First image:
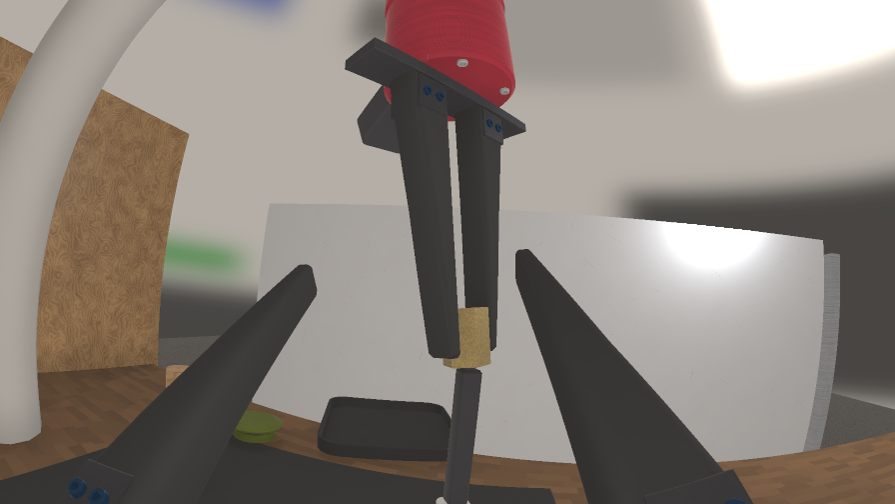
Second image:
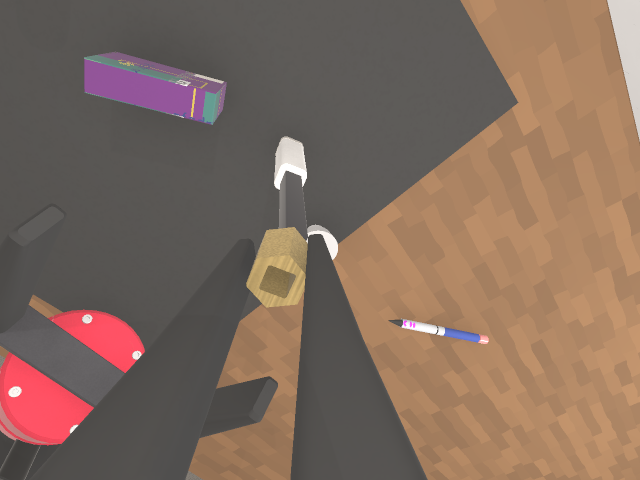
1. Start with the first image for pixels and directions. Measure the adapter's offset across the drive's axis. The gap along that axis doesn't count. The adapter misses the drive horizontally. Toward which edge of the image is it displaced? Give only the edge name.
left
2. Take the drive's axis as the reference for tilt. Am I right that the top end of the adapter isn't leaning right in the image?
Yes
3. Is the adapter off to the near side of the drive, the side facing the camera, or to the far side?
near
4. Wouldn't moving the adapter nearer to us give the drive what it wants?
No
